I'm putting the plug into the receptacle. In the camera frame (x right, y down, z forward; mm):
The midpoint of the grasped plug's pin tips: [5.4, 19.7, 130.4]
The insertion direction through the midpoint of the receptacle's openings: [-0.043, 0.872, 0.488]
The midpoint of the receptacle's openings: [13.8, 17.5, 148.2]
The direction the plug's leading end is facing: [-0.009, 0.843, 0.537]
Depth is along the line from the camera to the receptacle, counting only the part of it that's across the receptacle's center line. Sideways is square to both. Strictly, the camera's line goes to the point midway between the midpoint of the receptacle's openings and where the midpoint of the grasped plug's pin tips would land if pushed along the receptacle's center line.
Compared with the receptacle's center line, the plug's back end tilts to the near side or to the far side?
Near side

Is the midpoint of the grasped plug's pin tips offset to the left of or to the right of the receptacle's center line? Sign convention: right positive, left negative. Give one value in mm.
-6.6

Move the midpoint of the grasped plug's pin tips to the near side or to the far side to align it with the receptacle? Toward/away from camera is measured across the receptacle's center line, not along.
Far side

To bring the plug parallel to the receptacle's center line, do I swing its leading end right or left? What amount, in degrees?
2 deg left
